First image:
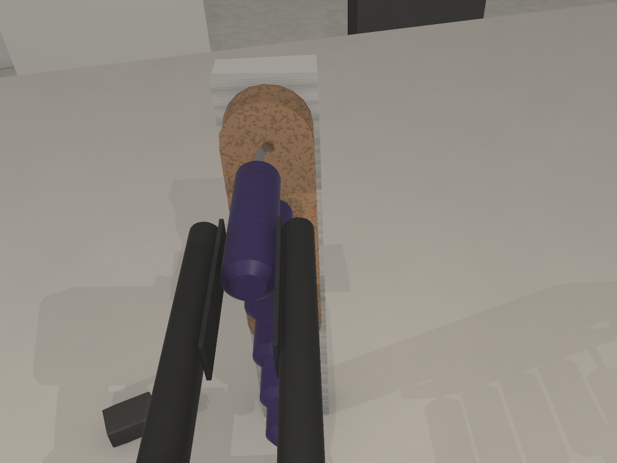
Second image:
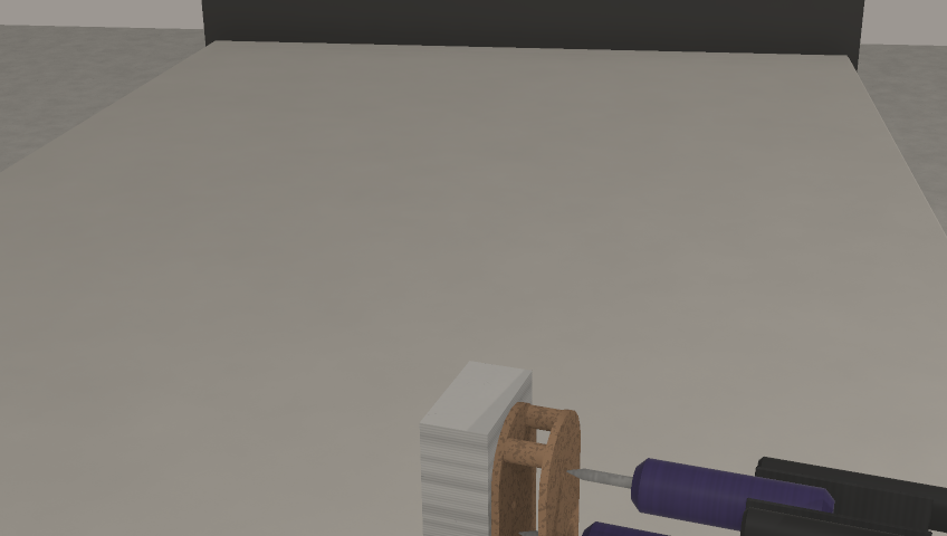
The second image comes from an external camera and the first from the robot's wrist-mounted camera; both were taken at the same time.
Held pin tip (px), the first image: (260, 146)
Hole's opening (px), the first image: (268, 146)
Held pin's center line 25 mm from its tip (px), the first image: (256, 200)
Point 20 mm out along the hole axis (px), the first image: (265, 188)
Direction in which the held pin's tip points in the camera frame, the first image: [-0.02, -0.63, 0.78]
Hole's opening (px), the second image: (564, 469)
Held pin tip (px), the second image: (567, 471)
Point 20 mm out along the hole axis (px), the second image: (657, 486)
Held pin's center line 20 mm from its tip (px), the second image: (660, 488)
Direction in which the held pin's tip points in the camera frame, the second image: [-0.94, -0.12, 0.32]
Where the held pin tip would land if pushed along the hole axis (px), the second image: (562, 470)
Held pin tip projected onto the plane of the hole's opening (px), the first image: (261, 144)

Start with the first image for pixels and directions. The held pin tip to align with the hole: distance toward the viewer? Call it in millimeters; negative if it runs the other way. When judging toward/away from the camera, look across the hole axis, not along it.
-1

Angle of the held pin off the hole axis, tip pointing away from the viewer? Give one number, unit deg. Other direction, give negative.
0

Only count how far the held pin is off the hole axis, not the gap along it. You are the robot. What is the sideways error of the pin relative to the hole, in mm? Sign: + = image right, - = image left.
-2 mm

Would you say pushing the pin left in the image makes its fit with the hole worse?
Yes
